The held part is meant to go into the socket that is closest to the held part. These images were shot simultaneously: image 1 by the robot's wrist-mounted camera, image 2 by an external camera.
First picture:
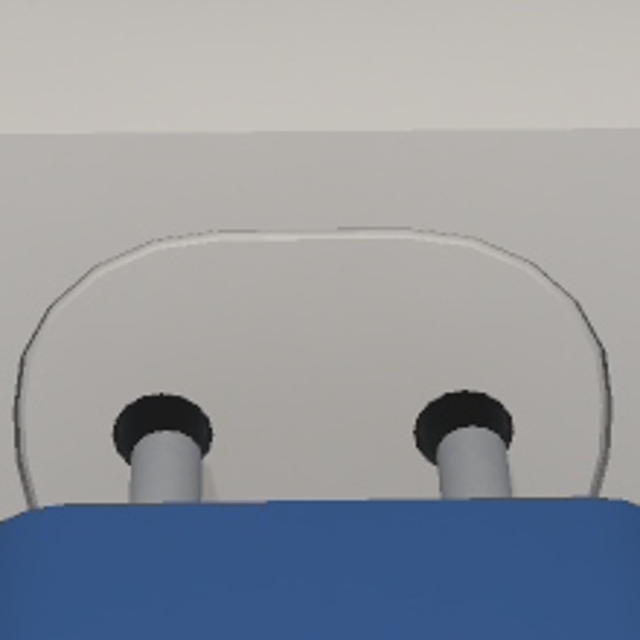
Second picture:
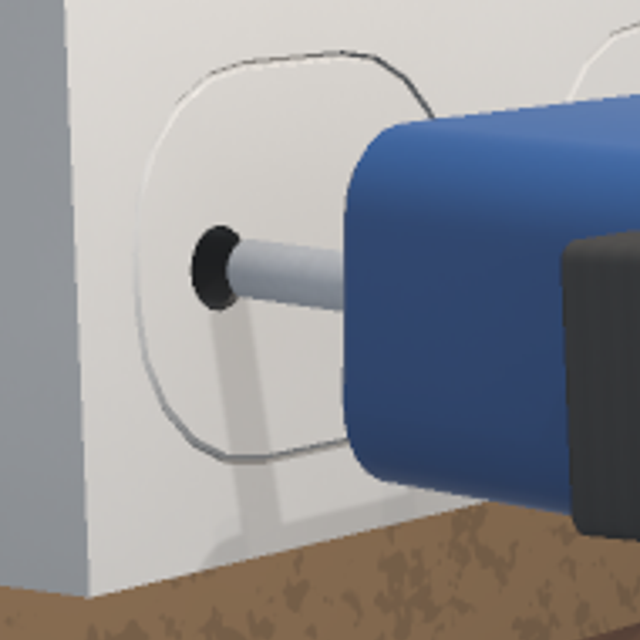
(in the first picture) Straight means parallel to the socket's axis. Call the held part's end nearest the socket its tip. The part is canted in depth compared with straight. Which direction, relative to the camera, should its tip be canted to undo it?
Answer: Away from the camera
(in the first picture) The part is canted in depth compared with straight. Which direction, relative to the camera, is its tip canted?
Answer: Toward the camera
